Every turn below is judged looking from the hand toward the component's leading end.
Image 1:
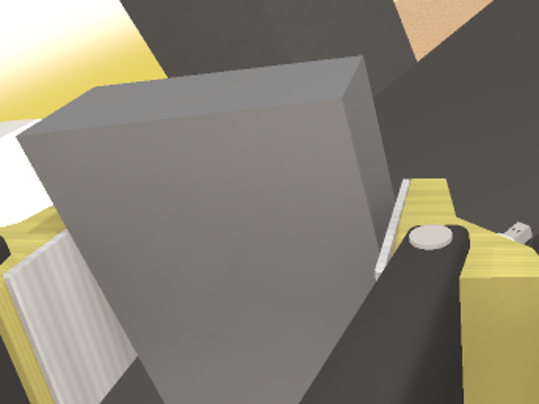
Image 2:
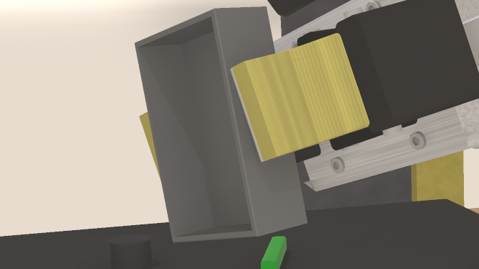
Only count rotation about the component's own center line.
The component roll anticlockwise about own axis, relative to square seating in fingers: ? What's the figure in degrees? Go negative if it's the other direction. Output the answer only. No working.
6
